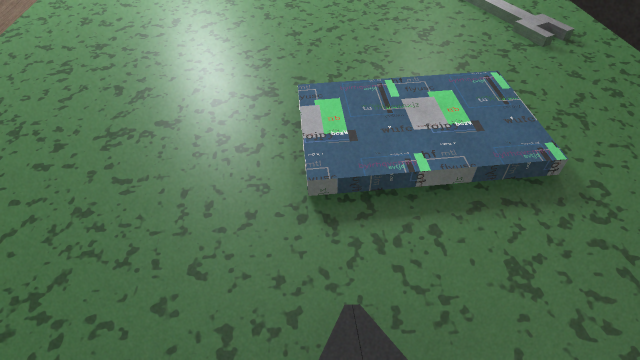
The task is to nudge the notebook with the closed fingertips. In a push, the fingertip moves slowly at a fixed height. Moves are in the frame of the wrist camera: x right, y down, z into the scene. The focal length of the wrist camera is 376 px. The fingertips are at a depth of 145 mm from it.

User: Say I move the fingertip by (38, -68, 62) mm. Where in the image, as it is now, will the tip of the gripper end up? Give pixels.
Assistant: (410, 149)

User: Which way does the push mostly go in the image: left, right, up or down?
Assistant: up

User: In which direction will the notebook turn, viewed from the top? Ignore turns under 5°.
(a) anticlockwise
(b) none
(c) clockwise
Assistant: b

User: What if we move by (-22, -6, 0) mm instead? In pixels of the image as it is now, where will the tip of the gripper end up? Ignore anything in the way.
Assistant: (294, 297)

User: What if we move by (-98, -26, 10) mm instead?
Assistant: (113, 238)
